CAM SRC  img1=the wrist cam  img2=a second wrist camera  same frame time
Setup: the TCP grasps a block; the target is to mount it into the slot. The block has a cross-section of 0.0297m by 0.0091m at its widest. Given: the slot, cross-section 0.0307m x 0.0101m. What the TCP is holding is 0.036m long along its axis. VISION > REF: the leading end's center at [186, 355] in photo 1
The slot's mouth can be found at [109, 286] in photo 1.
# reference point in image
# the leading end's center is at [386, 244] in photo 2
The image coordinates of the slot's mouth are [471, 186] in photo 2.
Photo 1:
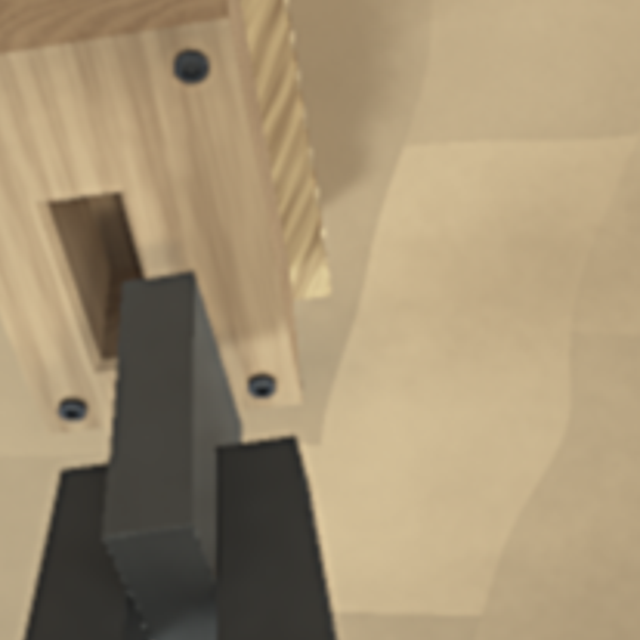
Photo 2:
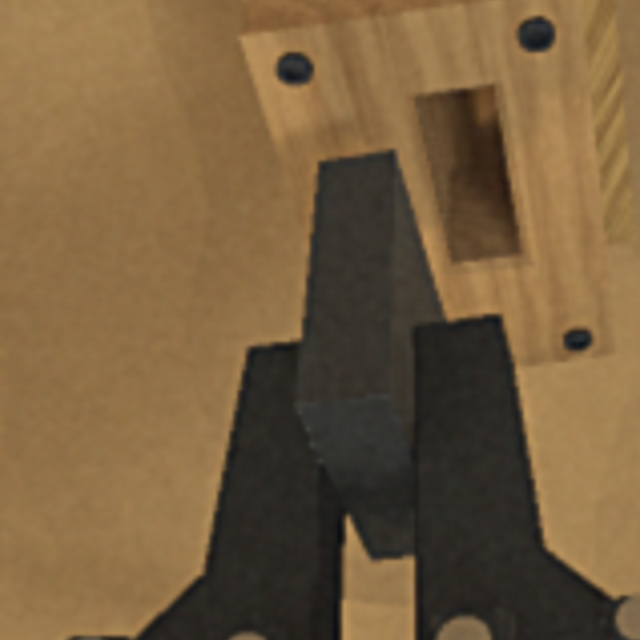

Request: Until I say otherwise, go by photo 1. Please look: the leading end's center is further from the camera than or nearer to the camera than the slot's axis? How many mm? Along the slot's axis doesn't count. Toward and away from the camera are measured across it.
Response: 0.5 mm further
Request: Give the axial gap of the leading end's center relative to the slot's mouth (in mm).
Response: 11.7
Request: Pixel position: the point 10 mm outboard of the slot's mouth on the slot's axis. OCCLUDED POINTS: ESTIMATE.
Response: [103, 339]
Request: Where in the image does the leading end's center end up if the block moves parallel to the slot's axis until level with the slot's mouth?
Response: [187, 293]
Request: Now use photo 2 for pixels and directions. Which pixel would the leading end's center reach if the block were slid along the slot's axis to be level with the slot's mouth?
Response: [387, 179]
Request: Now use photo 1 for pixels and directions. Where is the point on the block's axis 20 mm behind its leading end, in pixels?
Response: [184, 486]
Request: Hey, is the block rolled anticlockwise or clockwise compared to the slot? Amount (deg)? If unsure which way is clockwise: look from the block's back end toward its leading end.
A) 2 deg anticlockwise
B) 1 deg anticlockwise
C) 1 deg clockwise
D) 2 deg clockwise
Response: A
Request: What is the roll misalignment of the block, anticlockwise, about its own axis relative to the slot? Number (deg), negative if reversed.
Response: 2
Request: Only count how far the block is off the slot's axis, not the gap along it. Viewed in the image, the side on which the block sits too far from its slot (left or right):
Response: Right
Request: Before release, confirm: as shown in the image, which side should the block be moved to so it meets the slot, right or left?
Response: Left
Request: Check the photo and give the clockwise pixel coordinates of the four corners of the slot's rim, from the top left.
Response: [45, 207], [120, 196], [166, 358], [99, 366]
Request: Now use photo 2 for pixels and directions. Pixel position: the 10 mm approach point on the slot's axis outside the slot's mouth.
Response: [474, 241]
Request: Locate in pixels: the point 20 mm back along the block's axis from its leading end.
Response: [382, 371]
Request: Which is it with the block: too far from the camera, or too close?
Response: Too close to the camera, 1.6 mm.
